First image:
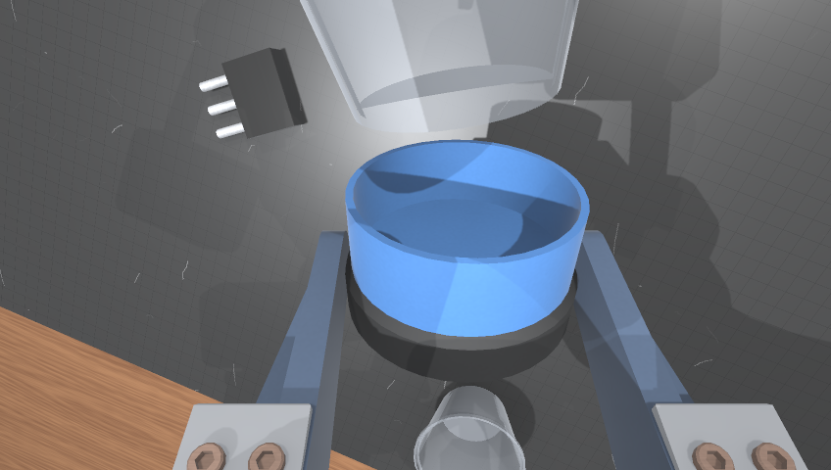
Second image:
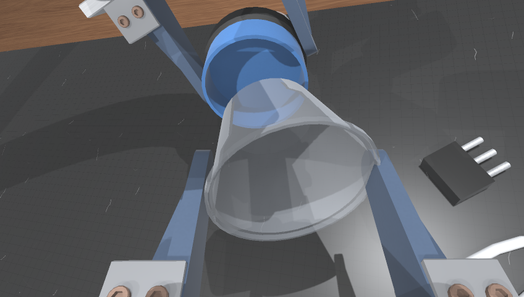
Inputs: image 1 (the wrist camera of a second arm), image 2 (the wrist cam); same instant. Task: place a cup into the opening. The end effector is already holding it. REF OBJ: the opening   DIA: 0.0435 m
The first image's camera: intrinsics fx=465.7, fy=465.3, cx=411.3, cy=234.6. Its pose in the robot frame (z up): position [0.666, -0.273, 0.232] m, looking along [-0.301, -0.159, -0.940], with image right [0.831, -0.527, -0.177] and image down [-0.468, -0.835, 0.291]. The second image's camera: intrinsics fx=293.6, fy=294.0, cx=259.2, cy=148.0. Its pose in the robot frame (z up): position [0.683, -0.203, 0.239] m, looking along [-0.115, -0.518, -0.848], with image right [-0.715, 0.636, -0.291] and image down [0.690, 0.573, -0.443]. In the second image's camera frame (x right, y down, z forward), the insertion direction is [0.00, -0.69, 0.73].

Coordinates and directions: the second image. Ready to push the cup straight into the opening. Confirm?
No. Swing the cup's tail end 11° left, pivoting on its leading end. Move the cup 6 mm left and 6 mm to the near side. Then push it straight in.
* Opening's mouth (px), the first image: [464, 188]
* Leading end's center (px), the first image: [453, 95]
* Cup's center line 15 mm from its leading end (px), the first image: [443, 9]
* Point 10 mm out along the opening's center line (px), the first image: [468, 141]
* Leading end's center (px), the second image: [269, 120]
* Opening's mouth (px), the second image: [255, 87]
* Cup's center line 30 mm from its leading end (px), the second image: [287, 173]
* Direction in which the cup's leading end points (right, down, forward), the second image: [-0.19, -0.67, 0.72]
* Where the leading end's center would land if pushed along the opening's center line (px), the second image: [268, 98]
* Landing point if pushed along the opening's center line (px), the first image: [449, 169]
